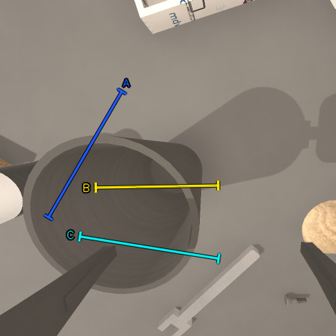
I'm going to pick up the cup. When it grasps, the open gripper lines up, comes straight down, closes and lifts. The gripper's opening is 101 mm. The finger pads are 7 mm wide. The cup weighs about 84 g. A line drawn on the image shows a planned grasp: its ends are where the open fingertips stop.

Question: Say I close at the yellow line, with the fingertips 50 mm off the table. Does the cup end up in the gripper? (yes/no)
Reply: yes
